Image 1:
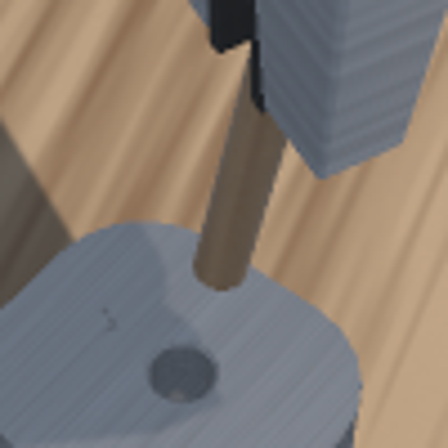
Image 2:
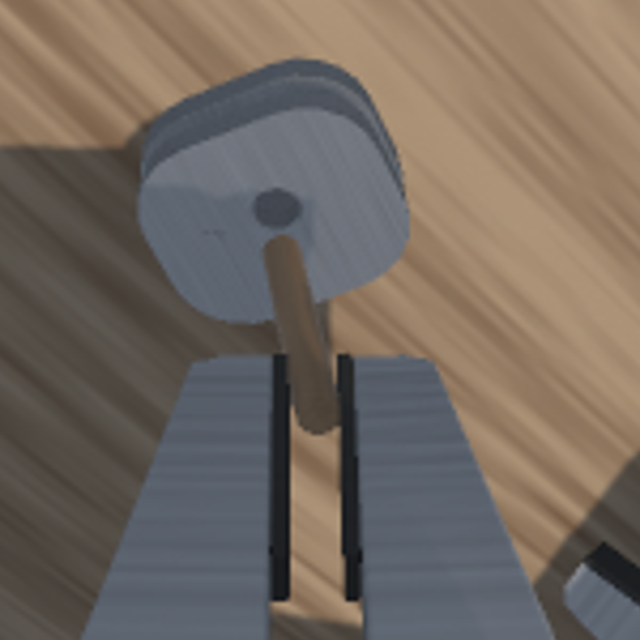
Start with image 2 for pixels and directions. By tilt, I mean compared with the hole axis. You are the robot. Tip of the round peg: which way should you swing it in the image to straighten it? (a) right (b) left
a
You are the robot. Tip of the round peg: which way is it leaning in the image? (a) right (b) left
b
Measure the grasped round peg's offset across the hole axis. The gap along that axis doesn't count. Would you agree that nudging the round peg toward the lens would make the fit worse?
Yes
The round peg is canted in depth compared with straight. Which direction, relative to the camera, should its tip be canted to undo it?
Toward the camera
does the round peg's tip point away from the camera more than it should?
yes
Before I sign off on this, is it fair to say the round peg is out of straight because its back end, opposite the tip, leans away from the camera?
No
